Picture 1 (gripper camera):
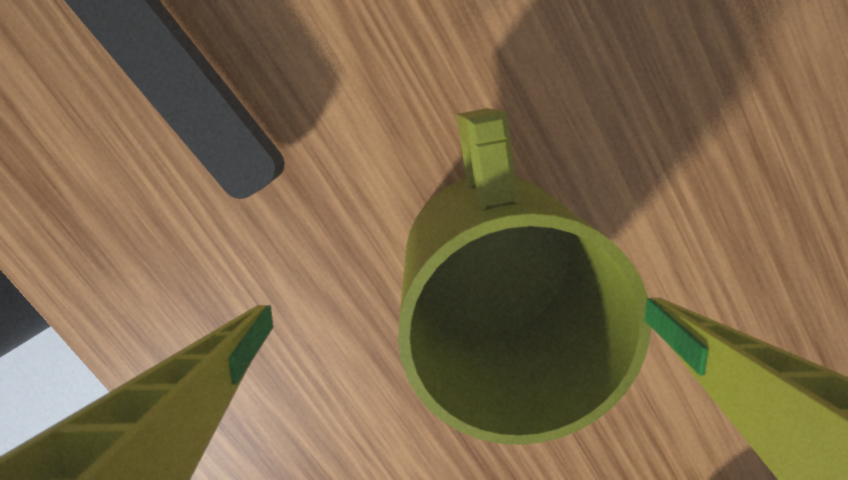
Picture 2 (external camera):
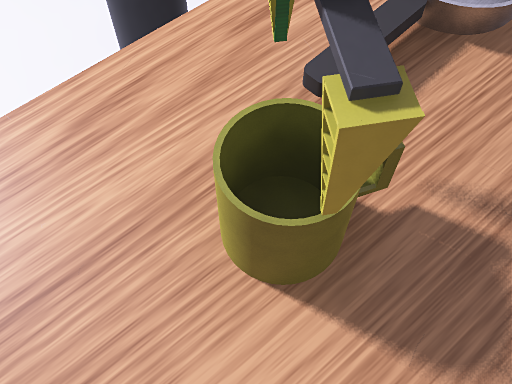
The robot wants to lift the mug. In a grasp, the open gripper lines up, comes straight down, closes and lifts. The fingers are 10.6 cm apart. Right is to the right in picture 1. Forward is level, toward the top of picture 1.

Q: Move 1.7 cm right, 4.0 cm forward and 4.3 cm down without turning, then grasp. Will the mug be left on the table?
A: No

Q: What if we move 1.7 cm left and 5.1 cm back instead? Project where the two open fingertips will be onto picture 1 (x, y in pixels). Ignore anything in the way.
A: [232, 467] and [571, 460]

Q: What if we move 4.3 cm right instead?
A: [424, 315] and [796, 308]

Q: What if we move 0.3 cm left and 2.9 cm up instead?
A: [223, 369] and [686, 360]

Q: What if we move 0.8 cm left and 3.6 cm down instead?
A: [277, 273] and [576, 267]

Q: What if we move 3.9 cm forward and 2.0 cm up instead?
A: [232, 191] and [704, 183]

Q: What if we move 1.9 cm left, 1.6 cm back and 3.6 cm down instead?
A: [250, 314] and [543, 308]
